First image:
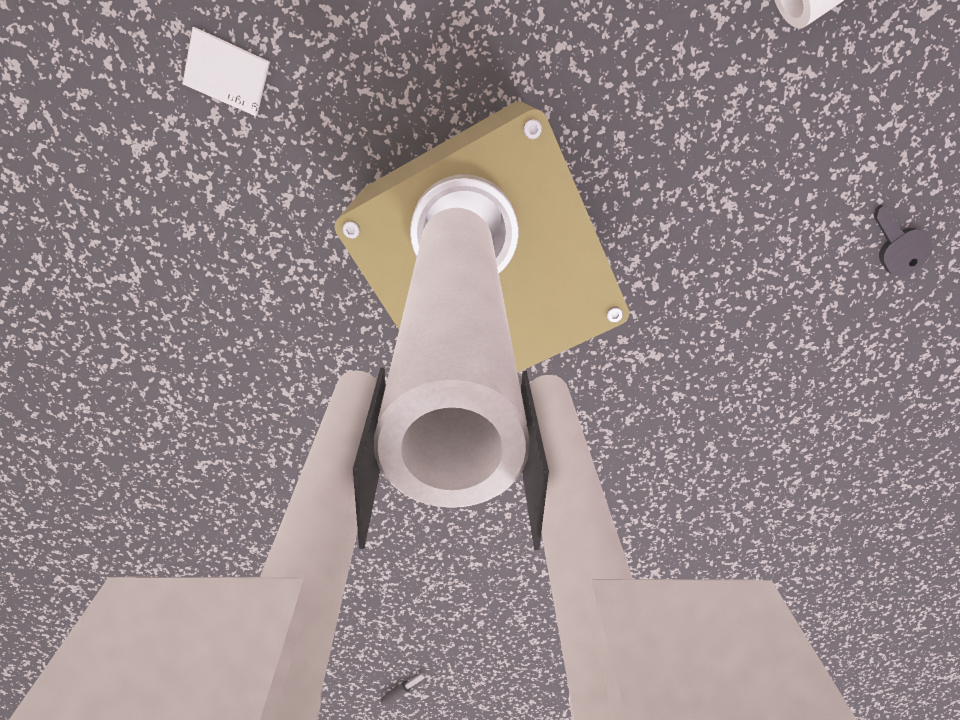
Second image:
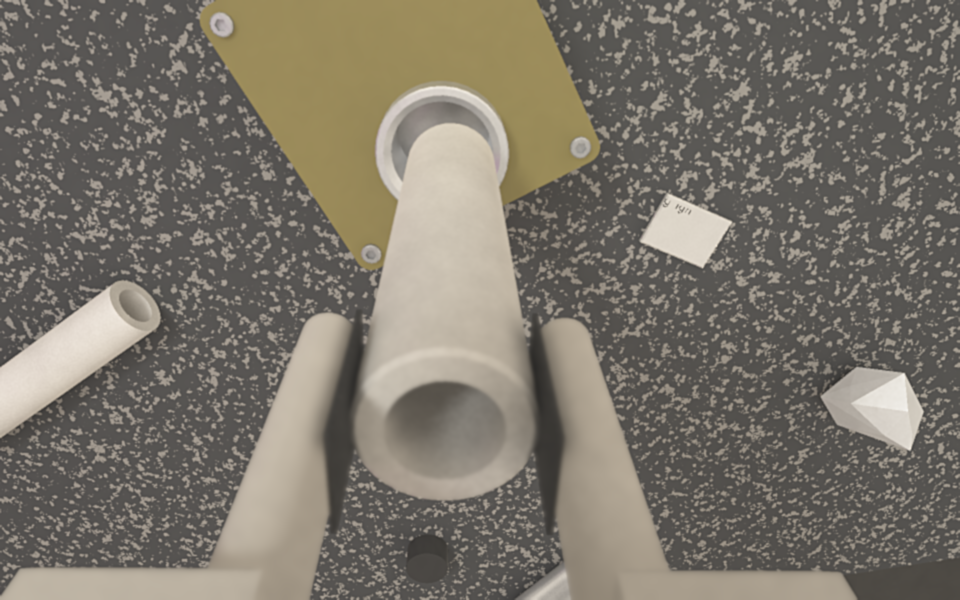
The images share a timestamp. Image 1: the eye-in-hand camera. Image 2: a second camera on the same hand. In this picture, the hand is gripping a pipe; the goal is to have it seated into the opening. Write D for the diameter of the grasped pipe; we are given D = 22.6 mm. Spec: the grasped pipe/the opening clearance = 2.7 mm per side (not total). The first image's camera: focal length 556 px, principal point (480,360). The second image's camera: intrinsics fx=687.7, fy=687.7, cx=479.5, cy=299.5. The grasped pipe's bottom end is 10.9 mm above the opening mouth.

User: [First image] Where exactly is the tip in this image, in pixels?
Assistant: (456,243)
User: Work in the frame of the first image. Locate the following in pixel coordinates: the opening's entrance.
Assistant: (464,234)
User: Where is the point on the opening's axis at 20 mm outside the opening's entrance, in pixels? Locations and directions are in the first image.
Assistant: (465,251)
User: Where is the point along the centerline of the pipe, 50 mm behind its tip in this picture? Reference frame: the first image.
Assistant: (455,300)
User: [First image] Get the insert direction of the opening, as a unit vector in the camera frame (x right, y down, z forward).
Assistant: [-0.03, -0.46, 0.89]
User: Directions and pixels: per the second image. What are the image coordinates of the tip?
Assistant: (451,167)
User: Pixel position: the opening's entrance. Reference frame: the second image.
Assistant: (442,155)
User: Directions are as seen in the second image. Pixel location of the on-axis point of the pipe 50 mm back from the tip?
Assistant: (449,240)
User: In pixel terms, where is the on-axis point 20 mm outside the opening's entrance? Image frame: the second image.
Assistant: (440,177)
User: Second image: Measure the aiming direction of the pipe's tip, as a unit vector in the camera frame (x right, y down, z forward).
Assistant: [-0.03, -0.46, 0.89]
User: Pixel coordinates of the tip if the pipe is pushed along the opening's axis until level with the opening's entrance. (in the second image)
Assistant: (451,155)
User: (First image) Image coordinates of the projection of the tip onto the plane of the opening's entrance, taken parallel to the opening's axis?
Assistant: (457,234)
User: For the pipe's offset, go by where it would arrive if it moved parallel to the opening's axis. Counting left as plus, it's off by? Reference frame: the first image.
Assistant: 2.5 mm
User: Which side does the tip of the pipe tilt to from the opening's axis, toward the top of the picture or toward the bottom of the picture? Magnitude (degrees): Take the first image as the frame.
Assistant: 0.0°
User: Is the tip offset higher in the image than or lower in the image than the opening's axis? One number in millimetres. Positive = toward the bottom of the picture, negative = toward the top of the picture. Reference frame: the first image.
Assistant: -0.1
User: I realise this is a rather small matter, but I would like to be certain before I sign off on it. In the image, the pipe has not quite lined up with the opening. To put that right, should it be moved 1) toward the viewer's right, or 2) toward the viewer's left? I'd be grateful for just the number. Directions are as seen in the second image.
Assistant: 2
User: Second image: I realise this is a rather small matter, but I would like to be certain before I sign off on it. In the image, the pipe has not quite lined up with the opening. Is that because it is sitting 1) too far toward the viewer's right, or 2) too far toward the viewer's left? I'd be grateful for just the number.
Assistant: 1
